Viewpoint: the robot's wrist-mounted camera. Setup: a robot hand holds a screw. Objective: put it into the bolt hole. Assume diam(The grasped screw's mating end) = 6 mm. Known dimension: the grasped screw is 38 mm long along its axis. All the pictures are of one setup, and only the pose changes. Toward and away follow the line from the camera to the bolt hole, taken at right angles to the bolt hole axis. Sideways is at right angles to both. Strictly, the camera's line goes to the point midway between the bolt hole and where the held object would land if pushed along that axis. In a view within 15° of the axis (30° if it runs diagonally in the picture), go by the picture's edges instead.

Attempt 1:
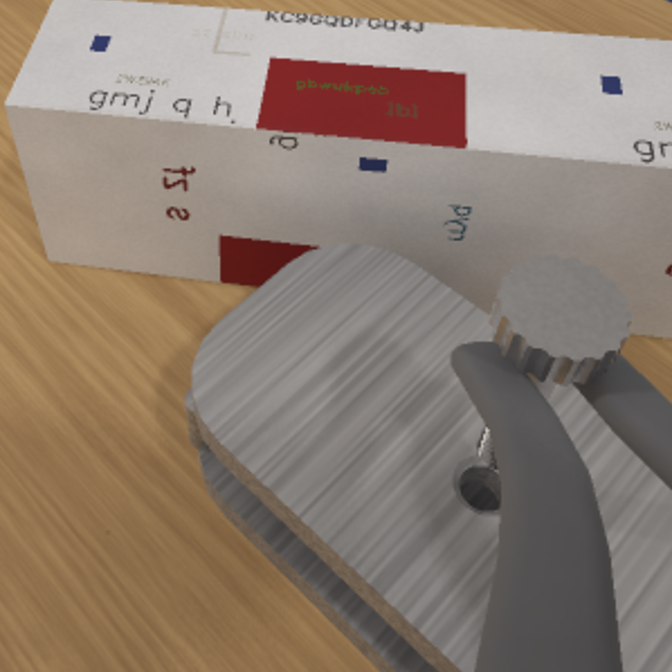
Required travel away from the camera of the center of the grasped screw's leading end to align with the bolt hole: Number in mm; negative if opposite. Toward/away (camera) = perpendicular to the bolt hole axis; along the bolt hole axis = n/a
-0.1
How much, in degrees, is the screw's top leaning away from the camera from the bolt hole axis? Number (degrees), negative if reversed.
0
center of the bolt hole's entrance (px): [484, 485]

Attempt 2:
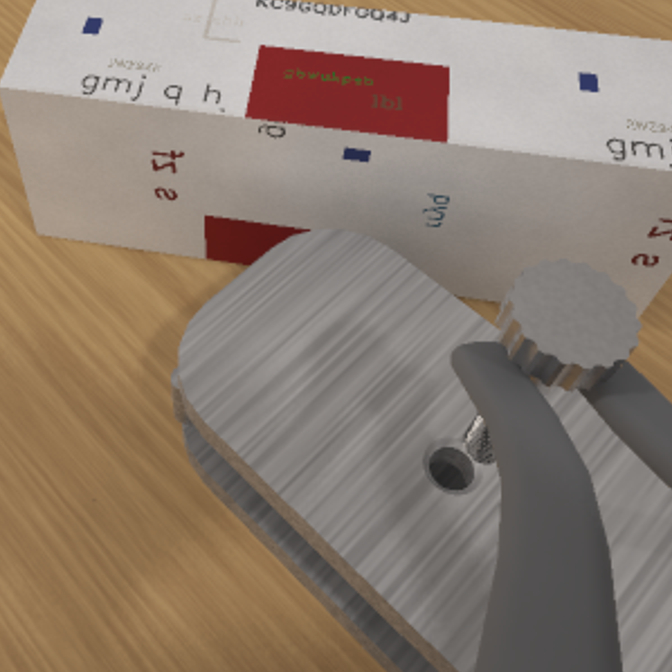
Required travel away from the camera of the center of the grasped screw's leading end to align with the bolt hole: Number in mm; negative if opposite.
+3.0
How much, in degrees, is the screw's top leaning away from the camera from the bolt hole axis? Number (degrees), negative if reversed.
+2
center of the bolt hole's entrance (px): [453, 465]

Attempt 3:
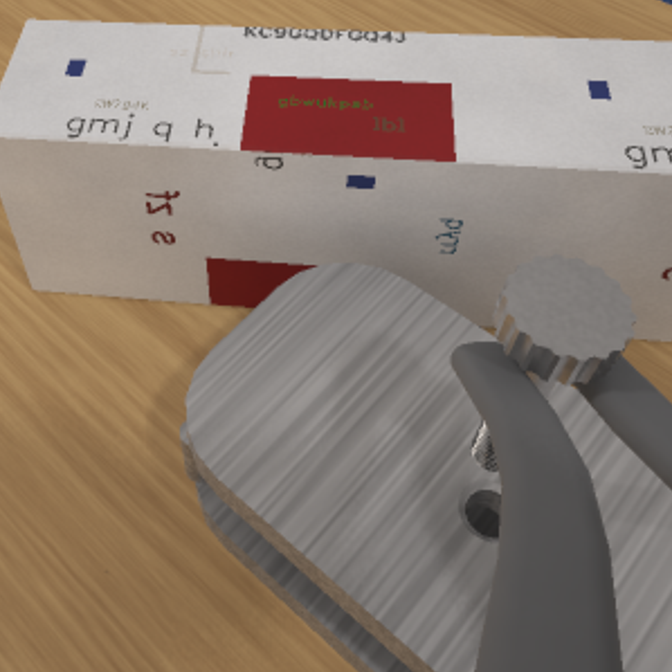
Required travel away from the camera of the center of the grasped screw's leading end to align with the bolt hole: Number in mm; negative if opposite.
-3.4
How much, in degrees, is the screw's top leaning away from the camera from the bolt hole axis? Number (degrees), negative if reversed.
+2
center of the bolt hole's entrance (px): [491, 510]

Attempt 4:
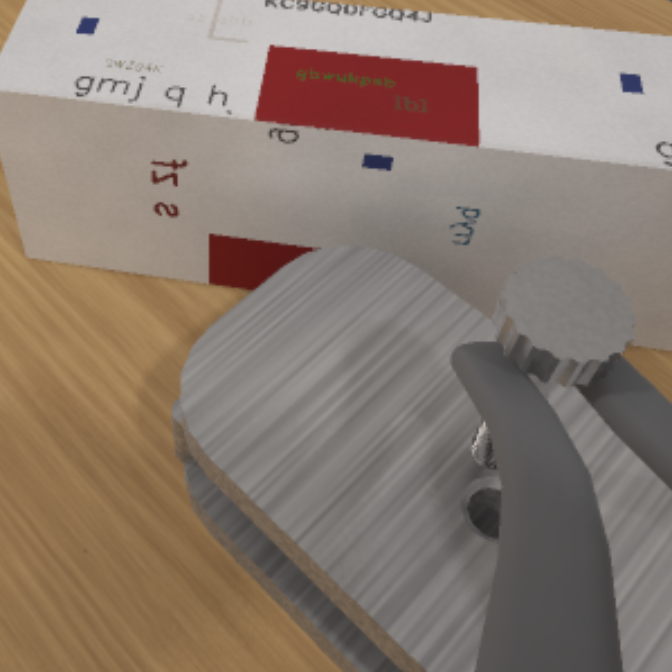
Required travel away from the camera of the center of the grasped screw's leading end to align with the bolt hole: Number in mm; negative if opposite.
-6.0
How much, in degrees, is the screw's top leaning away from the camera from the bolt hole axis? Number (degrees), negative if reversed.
-1
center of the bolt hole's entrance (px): [496, 509]
